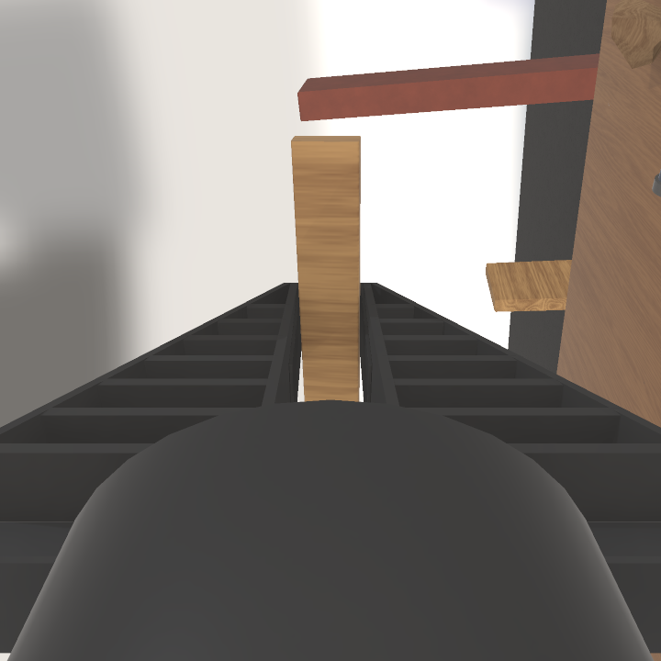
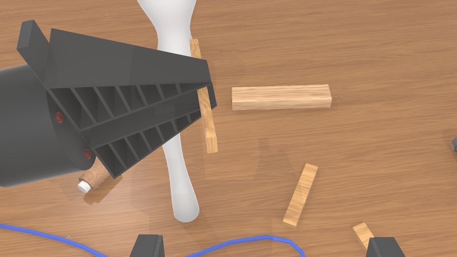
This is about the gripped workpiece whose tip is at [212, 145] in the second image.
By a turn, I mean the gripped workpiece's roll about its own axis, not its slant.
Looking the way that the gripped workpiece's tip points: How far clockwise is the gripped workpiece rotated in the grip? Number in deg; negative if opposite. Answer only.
-6
